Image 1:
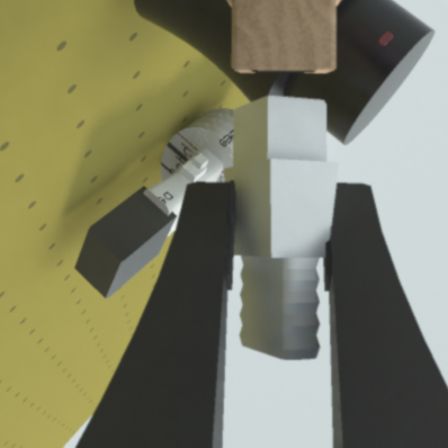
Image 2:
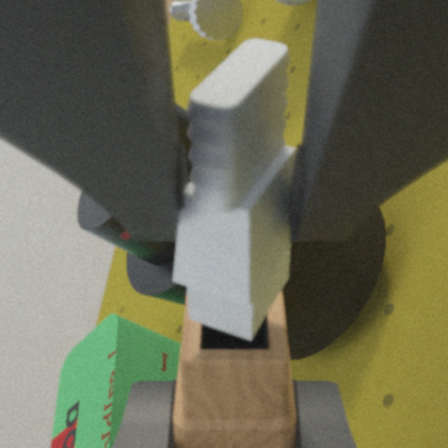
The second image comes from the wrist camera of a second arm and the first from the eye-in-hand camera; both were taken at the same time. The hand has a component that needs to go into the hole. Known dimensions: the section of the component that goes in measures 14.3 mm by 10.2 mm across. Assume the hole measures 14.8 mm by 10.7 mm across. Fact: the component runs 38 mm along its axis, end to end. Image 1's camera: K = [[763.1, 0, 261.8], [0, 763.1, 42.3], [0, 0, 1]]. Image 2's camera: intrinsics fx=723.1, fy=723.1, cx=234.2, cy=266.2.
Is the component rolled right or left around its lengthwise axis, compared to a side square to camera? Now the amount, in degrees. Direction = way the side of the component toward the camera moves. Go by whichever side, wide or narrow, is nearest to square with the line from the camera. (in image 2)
24° left

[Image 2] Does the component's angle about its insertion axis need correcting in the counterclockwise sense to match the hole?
Yes.

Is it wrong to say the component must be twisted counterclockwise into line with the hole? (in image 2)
No

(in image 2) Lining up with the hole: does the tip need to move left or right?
Left

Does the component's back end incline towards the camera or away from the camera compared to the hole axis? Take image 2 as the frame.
Towards

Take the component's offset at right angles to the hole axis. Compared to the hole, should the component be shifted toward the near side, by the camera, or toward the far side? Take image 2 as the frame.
Toward the far side, 2.2 mm.

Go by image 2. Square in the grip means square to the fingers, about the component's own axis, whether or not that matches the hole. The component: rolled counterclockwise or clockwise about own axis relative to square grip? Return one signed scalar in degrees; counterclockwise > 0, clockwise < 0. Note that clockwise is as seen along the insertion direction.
-25
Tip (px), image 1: [278, 104]
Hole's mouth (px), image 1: [283, 71]
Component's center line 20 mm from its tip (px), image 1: [277, 228]
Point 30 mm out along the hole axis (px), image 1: [282, 251]
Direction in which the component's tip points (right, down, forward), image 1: [0.01, -0.97, 0.25]
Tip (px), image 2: [240, 300]
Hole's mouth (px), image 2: [234, 321]
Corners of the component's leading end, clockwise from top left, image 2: [230, 265], [285, 282], [250, 340], [191, 320]
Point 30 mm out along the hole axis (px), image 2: [234, 145]
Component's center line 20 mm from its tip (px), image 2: [240, 195]
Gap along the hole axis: 5.5 mm
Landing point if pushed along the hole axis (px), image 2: [239, 329]
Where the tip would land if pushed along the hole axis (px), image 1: [278, 71]

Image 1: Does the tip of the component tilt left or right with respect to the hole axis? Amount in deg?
0°

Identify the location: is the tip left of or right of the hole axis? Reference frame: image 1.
Left

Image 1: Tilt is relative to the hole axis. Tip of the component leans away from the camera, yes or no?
Yes

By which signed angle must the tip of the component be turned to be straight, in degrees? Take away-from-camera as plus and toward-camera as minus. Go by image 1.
-11°
